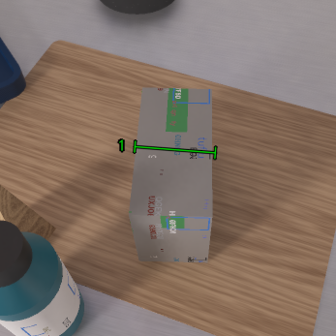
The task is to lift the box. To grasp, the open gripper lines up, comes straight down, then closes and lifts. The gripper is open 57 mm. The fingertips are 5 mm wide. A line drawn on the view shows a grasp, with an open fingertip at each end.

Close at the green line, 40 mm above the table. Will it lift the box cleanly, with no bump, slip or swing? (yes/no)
yes
